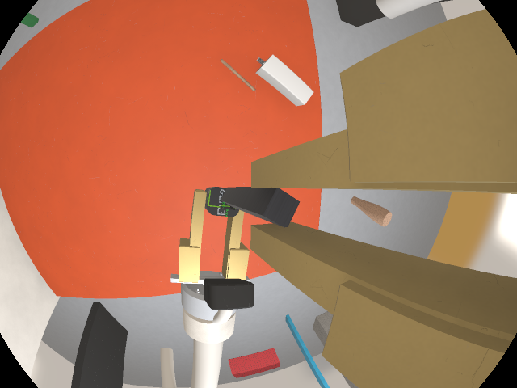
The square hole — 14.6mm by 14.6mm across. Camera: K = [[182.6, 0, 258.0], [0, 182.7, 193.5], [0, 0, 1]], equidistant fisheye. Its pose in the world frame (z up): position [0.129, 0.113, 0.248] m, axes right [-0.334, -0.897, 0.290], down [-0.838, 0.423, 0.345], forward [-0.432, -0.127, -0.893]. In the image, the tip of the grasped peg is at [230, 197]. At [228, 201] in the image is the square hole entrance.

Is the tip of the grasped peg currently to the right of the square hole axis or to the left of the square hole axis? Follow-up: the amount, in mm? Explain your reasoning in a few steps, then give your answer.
Tip at [230, 197], square hole at [228, 201]
Gap along the axis ≈ 4.6 mm
Pushed straight in, it lands at [229, 196]
Its miss has a component of 0.7 px to the right
Scale that way ≈ 1.05 px/mm
Offset = 0.7 / 1.05 = 0.7 mm
Final answer: 0.7 mm right
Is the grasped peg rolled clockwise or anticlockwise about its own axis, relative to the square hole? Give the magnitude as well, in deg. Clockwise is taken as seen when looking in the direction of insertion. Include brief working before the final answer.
Across its tip, its midline runs from [226, 203] to [233, 190]
Matched to the square hole, that would run from [229, 204] to [231, 189]
So it's rolled about 22° clockwise
Final answer: 22° clockwise
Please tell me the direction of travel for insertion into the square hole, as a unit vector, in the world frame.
[-0.24, 0.21, -0.95]
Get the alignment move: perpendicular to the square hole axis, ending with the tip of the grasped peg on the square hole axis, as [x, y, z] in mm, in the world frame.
[-3.3, 2.4, 1.4]
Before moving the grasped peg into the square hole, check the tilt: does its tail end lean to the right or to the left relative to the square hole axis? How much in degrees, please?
0°
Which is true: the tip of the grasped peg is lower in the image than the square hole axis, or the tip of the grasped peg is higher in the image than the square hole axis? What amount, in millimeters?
4.3 mm higher
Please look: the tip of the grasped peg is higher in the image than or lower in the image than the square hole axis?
higher
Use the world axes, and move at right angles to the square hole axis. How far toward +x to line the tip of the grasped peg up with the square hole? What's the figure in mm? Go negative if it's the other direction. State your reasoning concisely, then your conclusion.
Move to the right ≈ -0.7 mm, along [-0.46, -0.88, -0.08]
Move toward the bottom of the picture ≈ 4.3 mm, along [-0.85, 0.42, 0.31]
x: -0.7 × -0.46 + 4.3 × -0.85 = -3.3 mm
Final answer: -3.3
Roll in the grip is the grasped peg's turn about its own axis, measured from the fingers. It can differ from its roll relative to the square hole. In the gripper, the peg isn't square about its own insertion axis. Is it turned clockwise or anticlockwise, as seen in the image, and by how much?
clockwise, 29°
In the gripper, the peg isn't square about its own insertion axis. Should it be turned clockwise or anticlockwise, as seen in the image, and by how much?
anticlockwise, 29°
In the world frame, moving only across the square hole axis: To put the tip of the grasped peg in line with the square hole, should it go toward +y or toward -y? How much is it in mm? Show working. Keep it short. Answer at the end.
Move to the right ≈ -0.7 mm, along [-0.46, -0.88, -0.08]
Move toward the bottom of the picture ≈ 4.3 mm, along [-0.85, 0.42, 0.31]
y: -0.7 × -0.88 + 4.3 × 0.42 = 2.4 mm
Final answer: 2.4 mm +y
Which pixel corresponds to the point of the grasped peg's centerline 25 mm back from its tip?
[238, 198]
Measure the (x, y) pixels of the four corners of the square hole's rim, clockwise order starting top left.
[221, 192], [237, 194], [235, 210], [219, 208]
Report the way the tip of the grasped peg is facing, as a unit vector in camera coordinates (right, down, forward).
[-0.38, -0.04, 0.92]
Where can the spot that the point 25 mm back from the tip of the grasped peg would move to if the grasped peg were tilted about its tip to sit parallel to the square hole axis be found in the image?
[238, 198]
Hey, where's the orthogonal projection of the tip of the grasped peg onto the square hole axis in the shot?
[229, 201]
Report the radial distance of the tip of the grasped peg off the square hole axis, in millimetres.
4.3
